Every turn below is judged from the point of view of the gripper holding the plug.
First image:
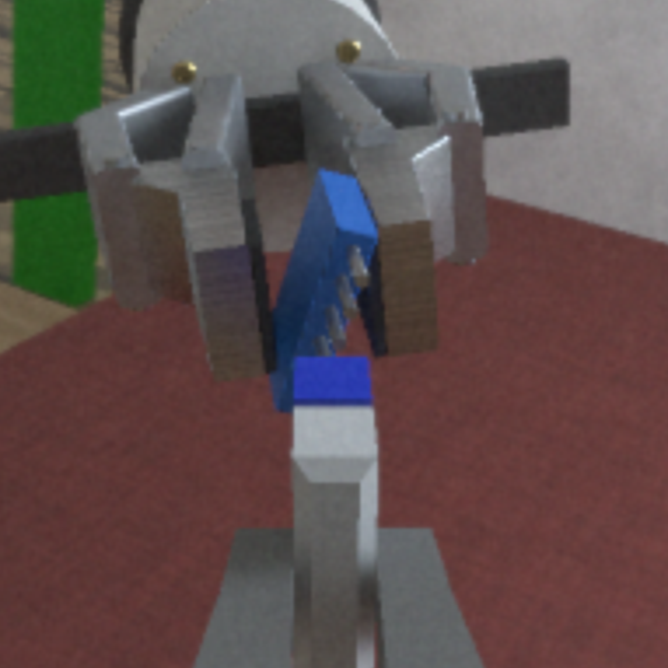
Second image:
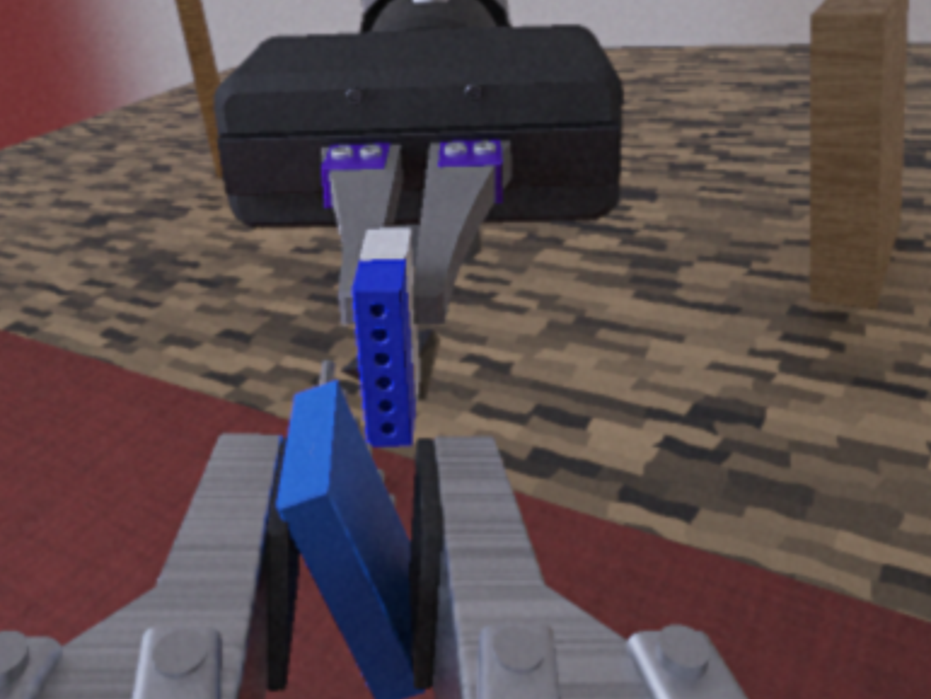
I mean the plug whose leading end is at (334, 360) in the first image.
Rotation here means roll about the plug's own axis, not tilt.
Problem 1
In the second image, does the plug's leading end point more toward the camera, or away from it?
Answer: Away
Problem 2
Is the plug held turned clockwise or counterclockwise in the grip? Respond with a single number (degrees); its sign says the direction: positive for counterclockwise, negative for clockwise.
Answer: 22.9
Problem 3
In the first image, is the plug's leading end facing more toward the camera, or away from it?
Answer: Toward
